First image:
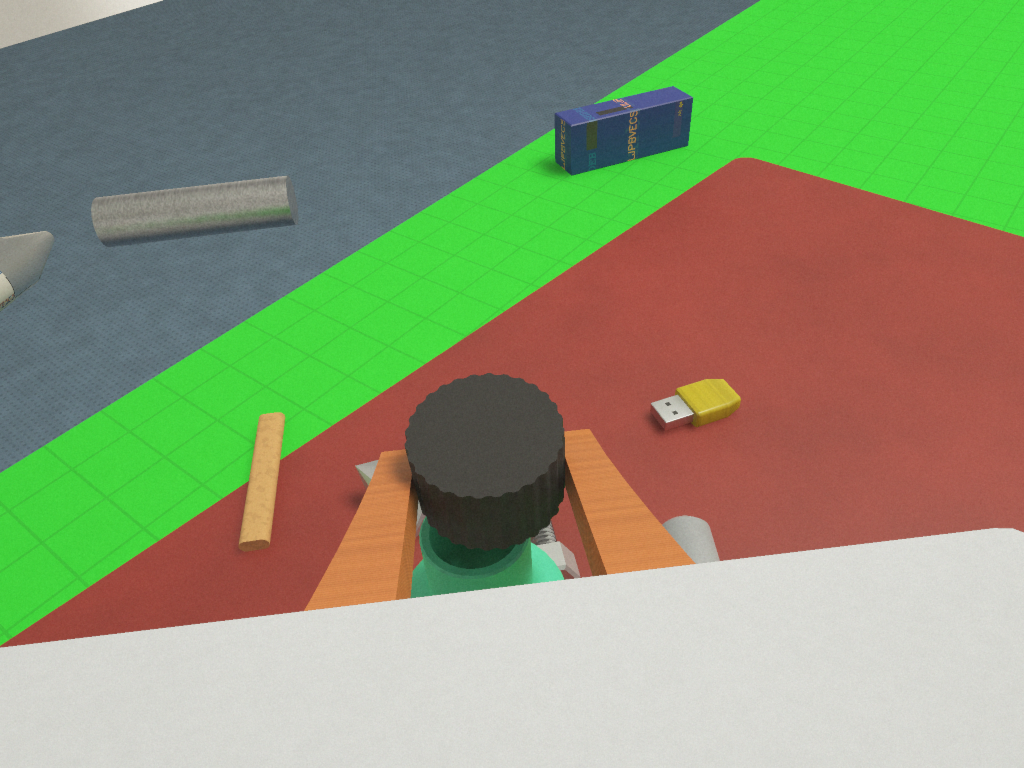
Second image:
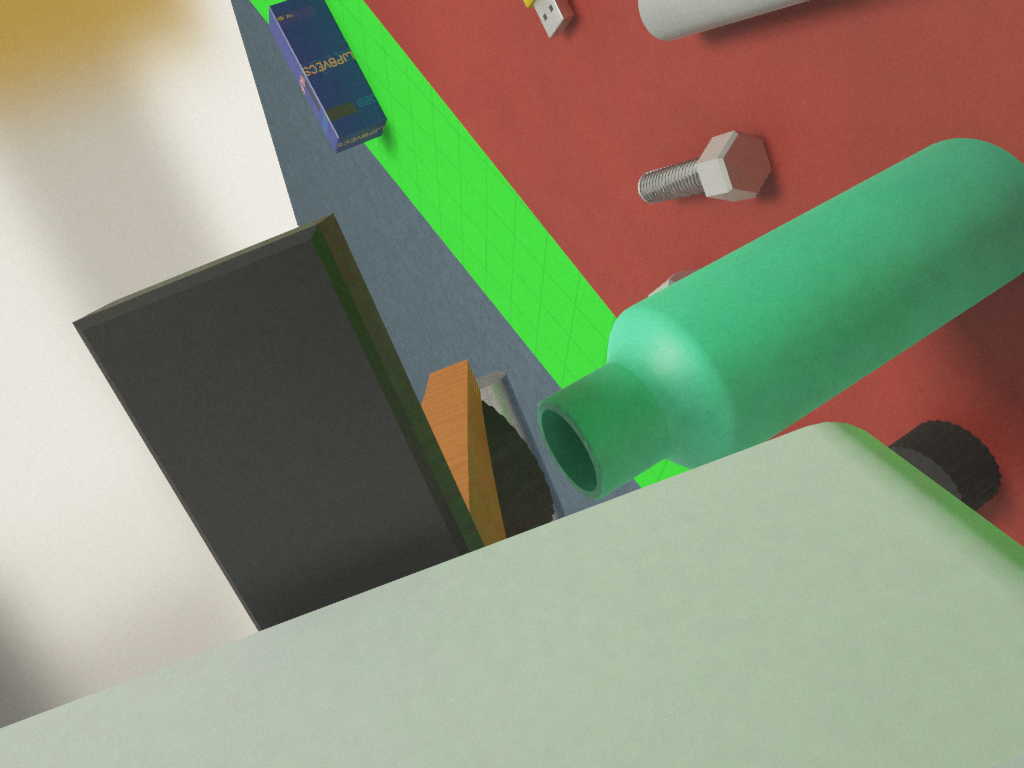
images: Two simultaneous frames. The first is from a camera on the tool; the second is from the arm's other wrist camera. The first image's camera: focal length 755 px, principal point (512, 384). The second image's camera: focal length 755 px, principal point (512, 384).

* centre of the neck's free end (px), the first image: (474, 530)
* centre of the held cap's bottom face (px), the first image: (491, 485)
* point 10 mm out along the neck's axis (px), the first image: (468, 492)
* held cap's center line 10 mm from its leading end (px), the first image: (486, 447)
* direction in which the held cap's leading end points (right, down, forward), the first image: [0.06, 0.68, 0.73]
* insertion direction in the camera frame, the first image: [0.05, 0.75, 0.66]
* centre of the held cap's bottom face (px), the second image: (506, 462)
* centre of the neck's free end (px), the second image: (568, 450)
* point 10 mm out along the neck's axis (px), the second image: (518, 480)
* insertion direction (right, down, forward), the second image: [0.83, -0.45, 0.31]
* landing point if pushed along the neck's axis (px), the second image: (559, 431)
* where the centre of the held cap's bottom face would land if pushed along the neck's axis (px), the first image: (495, 526)
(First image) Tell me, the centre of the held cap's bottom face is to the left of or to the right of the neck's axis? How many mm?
3.8 mm right
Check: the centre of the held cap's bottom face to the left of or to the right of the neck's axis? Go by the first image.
right
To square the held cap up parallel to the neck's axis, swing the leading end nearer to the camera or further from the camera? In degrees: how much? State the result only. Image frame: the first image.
5.8° nearer
